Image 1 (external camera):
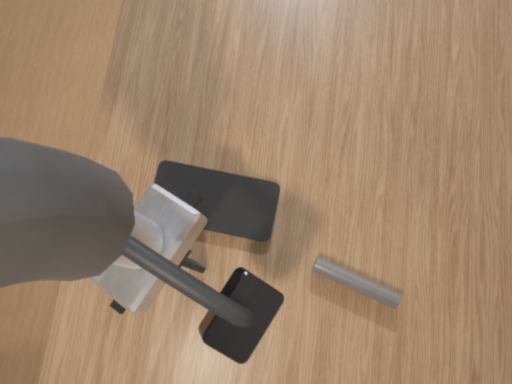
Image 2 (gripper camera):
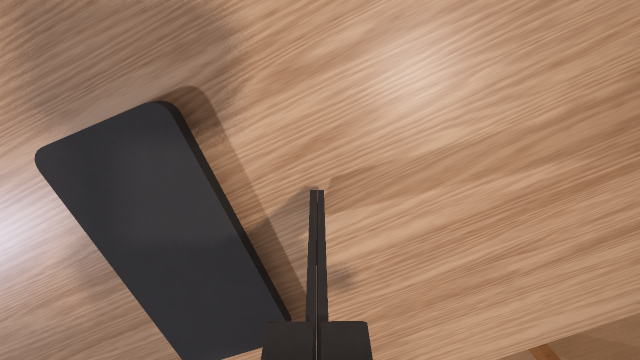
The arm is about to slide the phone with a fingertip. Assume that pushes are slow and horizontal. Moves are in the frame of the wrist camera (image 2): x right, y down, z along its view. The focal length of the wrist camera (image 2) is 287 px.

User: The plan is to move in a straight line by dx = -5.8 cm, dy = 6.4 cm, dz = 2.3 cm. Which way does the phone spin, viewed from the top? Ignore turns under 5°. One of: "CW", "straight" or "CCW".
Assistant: CW

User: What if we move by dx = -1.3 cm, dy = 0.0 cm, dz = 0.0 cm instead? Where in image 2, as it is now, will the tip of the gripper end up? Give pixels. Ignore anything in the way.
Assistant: (291, 204)

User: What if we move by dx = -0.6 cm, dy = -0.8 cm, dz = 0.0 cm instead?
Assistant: (304, 188)

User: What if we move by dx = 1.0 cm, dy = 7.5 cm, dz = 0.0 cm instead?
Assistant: (336, 352)
